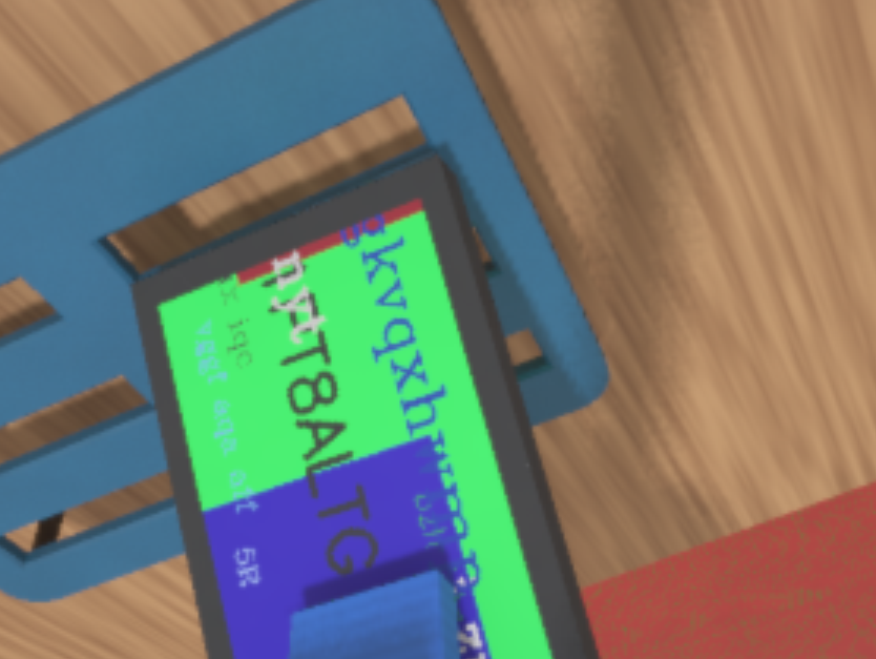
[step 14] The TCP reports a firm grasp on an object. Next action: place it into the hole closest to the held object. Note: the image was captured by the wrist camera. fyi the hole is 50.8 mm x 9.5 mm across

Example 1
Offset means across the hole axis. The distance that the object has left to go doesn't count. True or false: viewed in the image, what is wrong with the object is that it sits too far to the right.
True

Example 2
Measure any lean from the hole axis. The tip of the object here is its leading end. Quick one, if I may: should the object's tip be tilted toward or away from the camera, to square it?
Away

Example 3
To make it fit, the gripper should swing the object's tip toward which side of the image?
Right

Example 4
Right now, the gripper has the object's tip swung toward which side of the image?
Left
